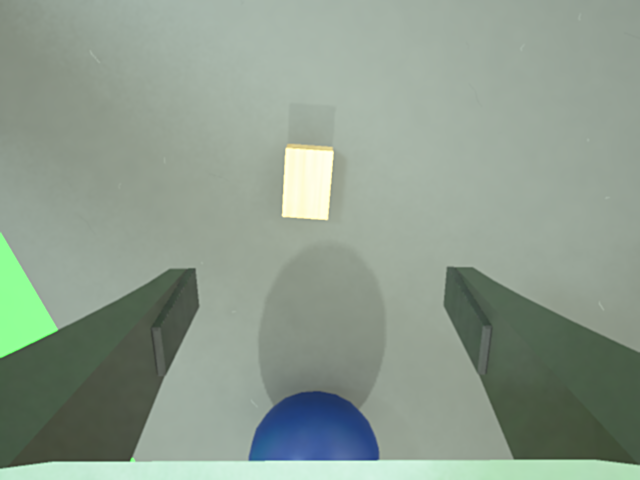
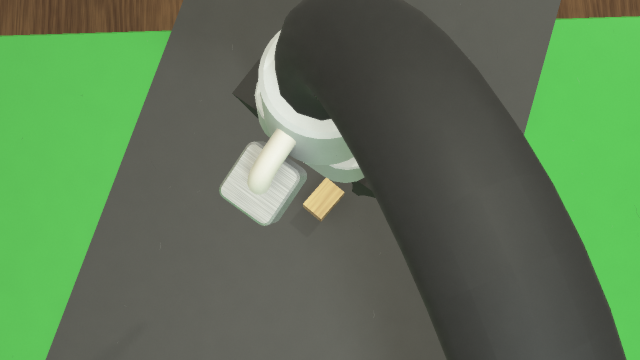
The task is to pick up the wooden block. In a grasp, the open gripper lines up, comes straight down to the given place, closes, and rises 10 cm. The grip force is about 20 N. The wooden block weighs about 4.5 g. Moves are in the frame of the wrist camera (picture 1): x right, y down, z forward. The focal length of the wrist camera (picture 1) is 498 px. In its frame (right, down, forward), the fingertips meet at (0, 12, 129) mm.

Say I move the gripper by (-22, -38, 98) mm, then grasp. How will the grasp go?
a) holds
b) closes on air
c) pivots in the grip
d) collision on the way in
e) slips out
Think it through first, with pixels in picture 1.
Open fingertips: (202, 182) and (343, 182)
Their height above the table: 5 mm
Way in: clear.
The fingers overlap it by 7 mm from their tips.
Width at the pads: 19 mm
Once gripped, the pads press on it head-on.
Weight: about 4.5 g
Center of mass: (307, 181), 1 mm horizontally from the middle of where it's gripped
The pads can hold that.
Answer: a
